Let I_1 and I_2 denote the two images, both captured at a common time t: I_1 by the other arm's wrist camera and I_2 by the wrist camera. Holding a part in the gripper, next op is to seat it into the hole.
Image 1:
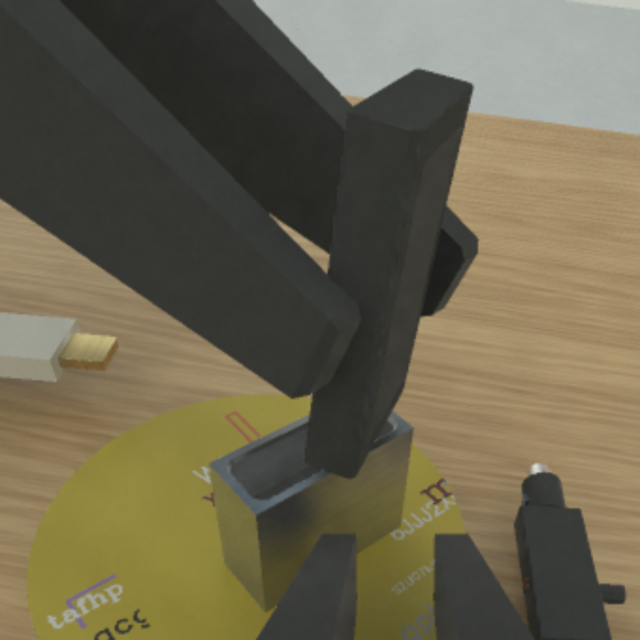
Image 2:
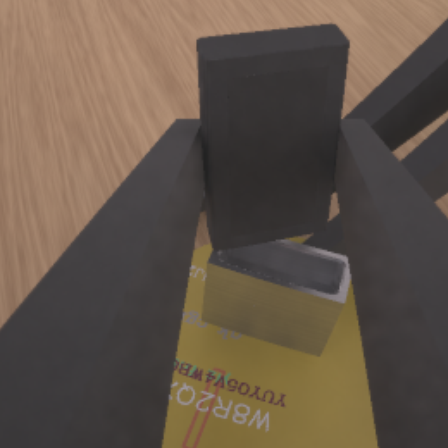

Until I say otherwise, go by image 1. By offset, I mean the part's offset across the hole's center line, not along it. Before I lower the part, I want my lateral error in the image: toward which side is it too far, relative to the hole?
The right.
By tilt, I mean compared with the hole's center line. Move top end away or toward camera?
toward
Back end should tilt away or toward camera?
toward
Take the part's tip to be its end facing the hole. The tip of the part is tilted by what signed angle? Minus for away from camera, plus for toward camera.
+4°
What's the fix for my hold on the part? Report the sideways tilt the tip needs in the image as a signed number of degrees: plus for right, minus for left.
6°
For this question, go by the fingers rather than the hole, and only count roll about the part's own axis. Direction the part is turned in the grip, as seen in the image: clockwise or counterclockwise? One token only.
counterclockwise
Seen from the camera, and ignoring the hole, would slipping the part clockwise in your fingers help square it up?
Yes
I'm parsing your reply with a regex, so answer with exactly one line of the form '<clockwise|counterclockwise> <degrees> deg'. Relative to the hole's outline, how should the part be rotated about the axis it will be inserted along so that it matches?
clockwise 31 deg
